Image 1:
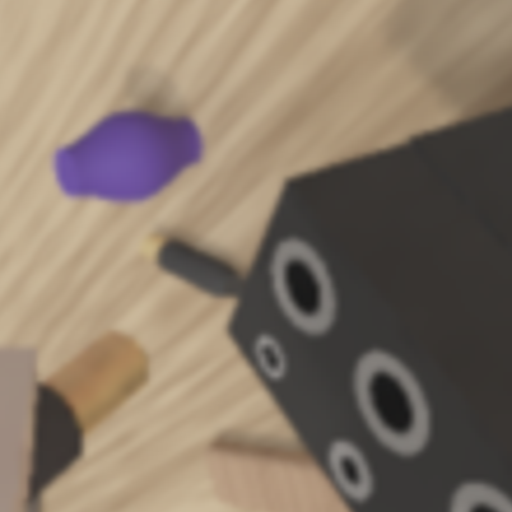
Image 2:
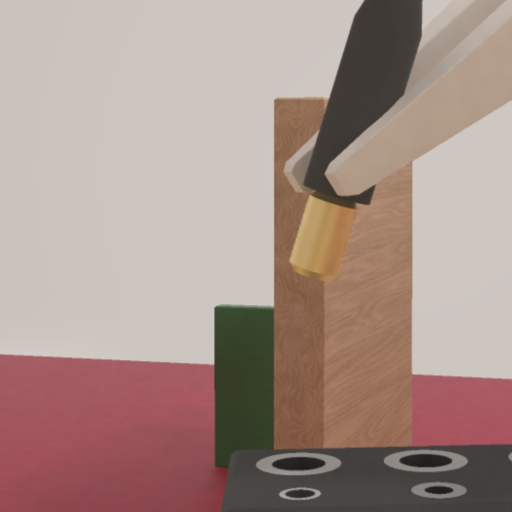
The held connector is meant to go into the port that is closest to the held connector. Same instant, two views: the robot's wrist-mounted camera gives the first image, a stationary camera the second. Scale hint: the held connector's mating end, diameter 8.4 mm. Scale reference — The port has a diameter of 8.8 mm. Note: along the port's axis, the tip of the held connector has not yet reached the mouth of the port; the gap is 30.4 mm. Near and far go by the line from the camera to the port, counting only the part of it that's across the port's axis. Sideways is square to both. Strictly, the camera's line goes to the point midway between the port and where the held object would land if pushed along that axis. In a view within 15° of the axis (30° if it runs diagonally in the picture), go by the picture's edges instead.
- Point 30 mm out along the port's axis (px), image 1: [123, 353]
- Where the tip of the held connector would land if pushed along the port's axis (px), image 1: [317, 284]
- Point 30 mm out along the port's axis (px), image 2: [298, 280]
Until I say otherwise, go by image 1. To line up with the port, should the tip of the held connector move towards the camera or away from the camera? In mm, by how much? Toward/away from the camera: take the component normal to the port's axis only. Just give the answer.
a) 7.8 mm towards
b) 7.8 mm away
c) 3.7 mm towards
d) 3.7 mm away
d
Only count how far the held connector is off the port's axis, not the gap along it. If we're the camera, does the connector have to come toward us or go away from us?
away from us
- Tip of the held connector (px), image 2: [311, 275]
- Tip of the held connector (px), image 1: [132, 353]
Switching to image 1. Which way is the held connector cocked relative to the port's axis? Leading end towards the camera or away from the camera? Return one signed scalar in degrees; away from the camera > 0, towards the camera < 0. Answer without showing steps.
5.1
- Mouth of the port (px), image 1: [302, 286]
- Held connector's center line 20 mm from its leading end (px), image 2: [347, 159]
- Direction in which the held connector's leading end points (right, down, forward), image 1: [0.65, -0.41, 0.64]
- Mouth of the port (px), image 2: [298, 463]
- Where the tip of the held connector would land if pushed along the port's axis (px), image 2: [311, 458]
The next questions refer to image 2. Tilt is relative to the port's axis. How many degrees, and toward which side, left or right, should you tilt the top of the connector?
16.9 degrees, left
